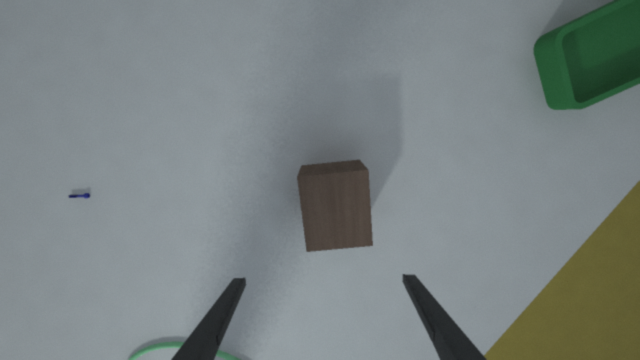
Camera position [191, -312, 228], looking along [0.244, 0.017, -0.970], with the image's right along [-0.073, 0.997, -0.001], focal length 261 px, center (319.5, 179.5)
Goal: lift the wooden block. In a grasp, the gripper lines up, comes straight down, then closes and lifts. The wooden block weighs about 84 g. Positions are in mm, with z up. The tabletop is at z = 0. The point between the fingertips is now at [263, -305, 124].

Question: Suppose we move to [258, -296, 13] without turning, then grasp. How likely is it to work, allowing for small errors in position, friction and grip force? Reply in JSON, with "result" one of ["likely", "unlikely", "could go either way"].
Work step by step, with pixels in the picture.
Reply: Open fingertips: [291, 196] and [374, 194]
Their height above the table: 13 mm
Way in: clear.
The fingers overlap it by 31 mm from their tips.
Width at the pads: 51 mm
Once gripped, the pads press on it about 5° from head-on.
Weight: about 84 g
Center of mass: [334, 202], 4 mm horizontally from the middle of where it's gripped
The pads can hold that.
Answer: {"result": "likely"}
